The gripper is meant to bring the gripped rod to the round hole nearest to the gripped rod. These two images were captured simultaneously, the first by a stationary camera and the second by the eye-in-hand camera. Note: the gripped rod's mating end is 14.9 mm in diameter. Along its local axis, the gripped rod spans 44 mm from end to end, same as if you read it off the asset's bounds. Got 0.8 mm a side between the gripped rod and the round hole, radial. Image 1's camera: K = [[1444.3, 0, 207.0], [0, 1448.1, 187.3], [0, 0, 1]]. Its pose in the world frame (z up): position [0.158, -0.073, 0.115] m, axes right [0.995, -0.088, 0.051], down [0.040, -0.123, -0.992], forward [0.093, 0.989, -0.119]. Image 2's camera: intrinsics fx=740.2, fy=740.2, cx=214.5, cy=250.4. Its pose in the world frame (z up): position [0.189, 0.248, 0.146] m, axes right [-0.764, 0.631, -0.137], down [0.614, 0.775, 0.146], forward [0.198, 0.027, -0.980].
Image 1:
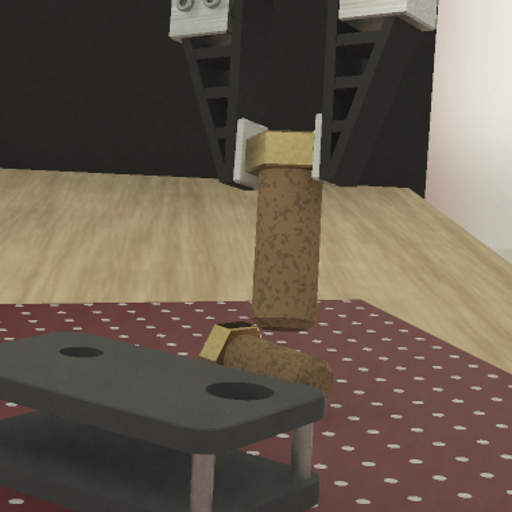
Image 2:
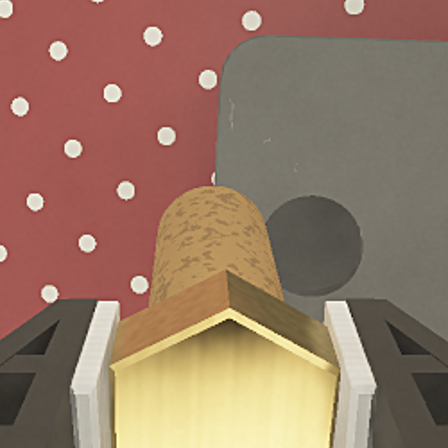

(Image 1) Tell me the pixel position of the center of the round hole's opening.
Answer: [239, 390]
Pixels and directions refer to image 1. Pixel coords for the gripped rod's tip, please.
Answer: [283, 329]
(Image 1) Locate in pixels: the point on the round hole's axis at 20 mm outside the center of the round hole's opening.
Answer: [244, 308]
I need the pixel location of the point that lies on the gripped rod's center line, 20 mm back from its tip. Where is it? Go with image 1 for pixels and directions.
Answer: [287, 242]
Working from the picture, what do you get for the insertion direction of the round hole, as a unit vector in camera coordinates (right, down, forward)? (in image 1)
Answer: [-0.05, 0.99, 0.12]
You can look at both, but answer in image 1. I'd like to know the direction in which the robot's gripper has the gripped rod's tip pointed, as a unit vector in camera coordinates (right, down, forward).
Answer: [-0.06, 0.98, -0.18]
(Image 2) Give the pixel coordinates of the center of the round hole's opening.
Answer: [311, 246]
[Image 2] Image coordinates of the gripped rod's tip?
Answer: [211, 232]
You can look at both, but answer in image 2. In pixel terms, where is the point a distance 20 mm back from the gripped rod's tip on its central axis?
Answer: [215, 296]
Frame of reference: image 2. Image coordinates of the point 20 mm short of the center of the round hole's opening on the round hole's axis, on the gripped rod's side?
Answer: [309, 267]
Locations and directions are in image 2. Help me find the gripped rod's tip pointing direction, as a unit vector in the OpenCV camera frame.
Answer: [-0.03, -0.39, 0.92]
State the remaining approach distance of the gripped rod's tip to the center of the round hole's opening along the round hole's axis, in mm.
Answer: 17.8 mm
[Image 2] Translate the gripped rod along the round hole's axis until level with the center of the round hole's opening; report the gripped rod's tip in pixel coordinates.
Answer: [227, 219]
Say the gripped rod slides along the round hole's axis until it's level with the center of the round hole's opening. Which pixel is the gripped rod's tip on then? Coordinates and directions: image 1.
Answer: [278, 405]
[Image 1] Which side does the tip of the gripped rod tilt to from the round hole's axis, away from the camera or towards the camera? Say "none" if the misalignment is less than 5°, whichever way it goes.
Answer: towards
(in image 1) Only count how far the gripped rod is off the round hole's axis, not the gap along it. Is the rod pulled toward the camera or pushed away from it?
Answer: pulled
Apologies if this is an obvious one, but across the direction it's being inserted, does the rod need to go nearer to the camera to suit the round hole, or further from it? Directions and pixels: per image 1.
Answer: further
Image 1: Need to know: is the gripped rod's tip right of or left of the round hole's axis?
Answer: right
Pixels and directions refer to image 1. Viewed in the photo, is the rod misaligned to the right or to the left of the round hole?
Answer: Right
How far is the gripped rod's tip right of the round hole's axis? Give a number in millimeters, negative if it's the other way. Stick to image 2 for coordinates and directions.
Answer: -13.6
